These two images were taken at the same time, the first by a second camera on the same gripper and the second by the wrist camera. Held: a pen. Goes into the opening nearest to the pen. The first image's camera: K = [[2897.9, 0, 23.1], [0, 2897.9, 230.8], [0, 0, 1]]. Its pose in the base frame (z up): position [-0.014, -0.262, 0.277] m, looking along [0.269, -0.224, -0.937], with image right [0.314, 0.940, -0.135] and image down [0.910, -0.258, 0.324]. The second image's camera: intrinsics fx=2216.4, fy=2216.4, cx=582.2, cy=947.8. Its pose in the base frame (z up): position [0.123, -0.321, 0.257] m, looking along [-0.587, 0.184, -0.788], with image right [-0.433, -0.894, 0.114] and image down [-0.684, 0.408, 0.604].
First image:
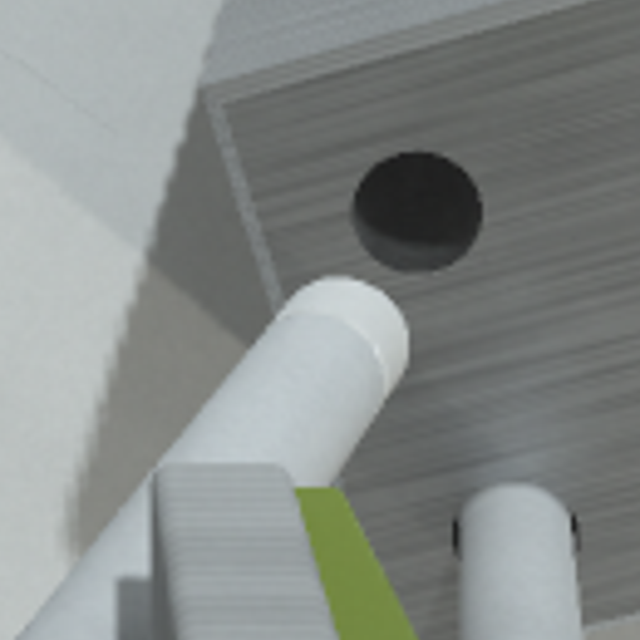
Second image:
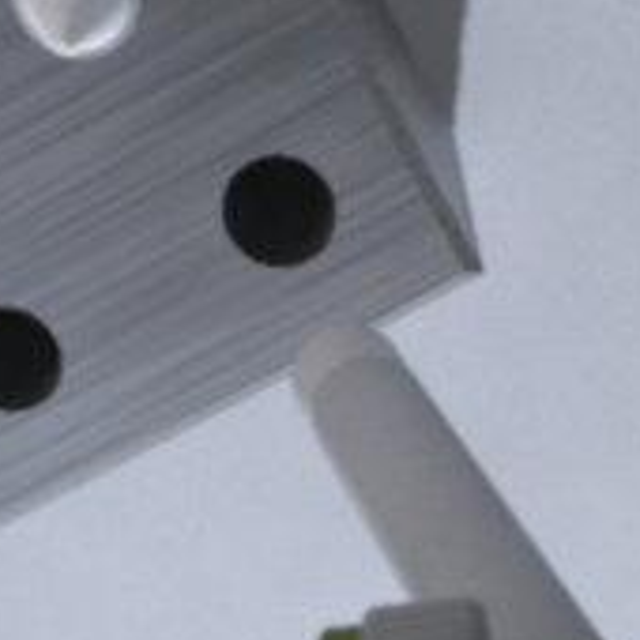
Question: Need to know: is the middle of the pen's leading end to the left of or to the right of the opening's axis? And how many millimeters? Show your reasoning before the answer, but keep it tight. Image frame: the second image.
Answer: Leading end at (345, 376), opening at (279, 212)
Gap along the axis ≈ 35.4 mm
Pushed straight in, it lands at (334, 227)
Its miss has a component of 54.3 px to the right
Scale that way ≈ 10.58 px/mm
Offset = 54.3 / 10.58 = 5.1 mm
Answer: 5.1 mm right
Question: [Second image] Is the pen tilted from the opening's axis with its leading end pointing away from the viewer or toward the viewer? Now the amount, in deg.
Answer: 1 deg away
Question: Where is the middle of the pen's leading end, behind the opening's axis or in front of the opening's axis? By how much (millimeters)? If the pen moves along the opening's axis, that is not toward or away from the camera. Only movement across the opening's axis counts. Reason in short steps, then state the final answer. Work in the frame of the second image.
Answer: The second image: leading end at (345, 376), opening at (279, 212)
The first image: leading end at (346, 336), opening at (416, 213)
Let g be the gap along the axis, d the offset away from the second image's camera, and s the offset to the right in the second image
s ≈ 5.1 mm
In the second image it looks 12.8 mm out along the axis: 0.33 g + 0.95 d - 0.03 s = 12.8
In the first image it looks 9.0 mm out along the axis: 0.32 g - 0.93 d - 0.17 s = 9.0
Solving: g = 35.1 mm, d = 1.5 mm
Answer: 1.5 mm behind
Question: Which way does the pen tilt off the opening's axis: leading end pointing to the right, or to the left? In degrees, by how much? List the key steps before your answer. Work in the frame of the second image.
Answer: Leading end at (345, 376)
30 mm back along its center line: (443, 528)
If it were straight, that would be at (357, 543)
The difference has a component of 86.5 px to the right
At about 13.85 px/mm, that's 86.5 / 13.85 = 6.2 mm
Its tail end leans asin(6.2 / 30) = 12° that way, so its leading end points to the left
Answer: 12 deg left
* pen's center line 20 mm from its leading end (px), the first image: (273, 437)
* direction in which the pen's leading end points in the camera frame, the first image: [0.34, -0.30, 0.89]
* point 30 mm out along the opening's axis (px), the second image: (281, 334)
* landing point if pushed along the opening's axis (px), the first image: (359, 184)
